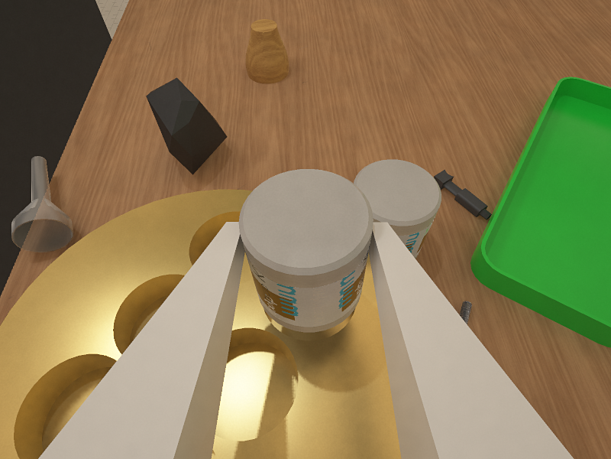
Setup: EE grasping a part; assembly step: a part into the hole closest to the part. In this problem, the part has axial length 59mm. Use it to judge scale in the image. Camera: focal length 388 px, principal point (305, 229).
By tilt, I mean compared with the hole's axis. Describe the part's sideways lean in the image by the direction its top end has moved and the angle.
Left, 2°
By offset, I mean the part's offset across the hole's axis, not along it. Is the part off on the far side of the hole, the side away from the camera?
No
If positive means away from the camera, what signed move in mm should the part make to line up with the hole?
+6.9 mm
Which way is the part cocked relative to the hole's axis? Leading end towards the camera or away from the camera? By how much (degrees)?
towards, 1°
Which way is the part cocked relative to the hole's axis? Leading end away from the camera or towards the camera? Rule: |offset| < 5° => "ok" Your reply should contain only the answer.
ok
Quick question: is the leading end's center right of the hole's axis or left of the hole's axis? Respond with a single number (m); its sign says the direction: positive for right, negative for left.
0.0000
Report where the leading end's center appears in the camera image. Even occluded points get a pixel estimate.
(309, 283)
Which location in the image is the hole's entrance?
(309, 294)
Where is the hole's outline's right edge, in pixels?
(356, 295)
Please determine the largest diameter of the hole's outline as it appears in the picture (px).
95 px
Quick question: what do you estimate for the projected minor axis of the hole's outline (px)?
86 px
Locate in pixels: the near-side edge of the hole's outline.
(308, 340)
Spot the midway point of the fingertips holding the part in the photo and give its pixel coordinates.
(306, 232)
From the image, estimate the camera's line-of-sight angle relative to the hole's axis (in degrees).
26°
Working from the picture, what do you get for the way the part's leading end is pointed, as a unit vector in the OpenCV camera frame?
[0.04, 0.59, 0.81]
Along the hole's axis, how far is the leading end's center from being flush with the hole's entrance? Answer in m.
0.0264 m
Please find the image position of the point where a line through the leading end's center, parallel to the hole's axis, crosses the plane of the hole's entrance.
(309, 305)
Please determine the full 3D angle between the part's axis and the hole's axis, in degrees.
2°
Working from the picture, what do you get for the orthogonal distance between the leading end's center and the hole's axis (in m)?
0.0069 m
